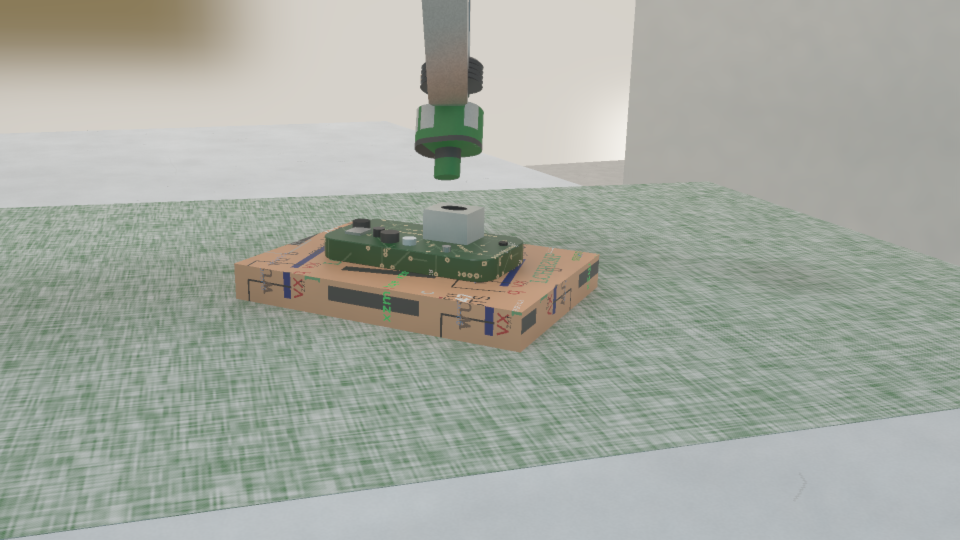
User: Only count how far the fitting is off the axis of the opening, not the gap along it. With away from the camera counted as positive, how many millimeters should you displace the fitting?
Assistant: 7.6 mm
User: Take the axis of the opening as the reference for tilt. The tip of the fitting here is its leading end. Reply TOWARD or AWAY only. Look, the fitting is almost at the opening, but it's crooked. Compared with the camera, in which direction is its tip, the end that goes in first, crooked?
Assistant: TOWARD
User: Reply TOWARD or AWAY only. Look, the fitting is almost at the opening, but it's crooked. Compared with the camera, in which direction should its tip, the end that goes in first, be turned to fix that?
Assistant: AWAY
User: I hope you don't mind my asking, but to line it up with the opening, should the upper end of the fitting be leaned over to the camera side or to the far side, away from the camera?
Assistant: Camera side
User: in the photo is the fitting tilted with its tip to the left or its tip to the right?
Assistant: left
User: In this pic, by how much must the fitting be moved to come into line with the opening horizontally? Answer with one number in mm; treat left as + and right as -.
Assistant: -3.2 mm
